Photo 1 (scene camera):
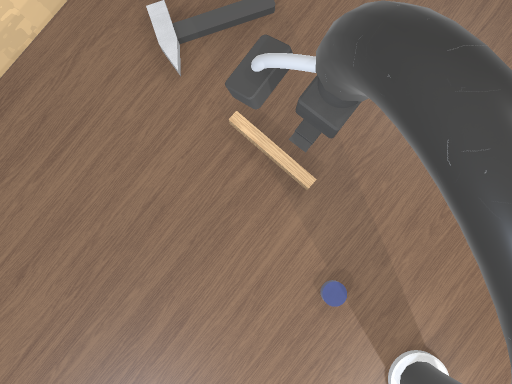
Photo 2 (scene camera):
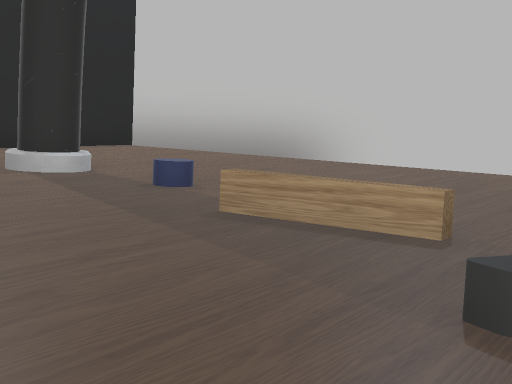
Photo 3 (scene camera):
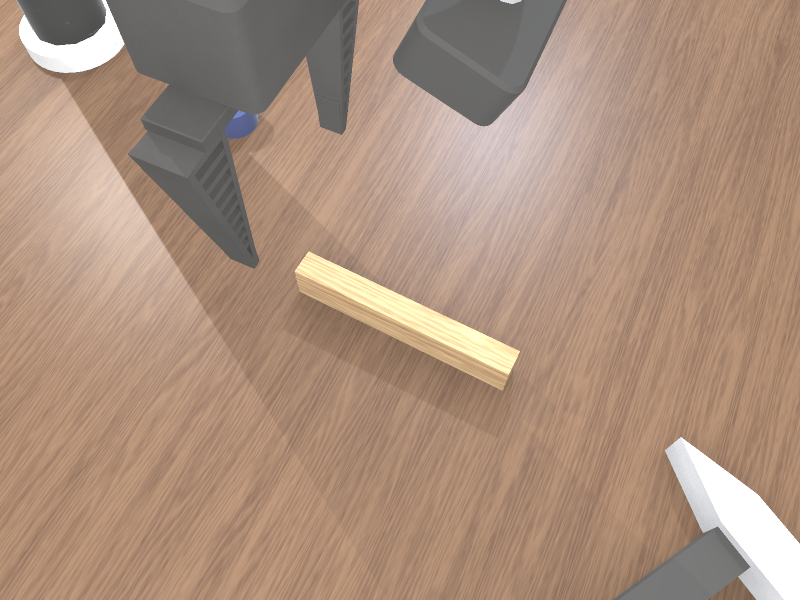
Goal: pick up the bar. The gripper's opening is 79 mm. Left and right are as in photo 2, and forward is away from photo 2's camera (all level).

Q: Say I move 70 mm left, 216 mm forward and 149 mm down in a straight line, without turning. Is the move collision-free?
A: Yes
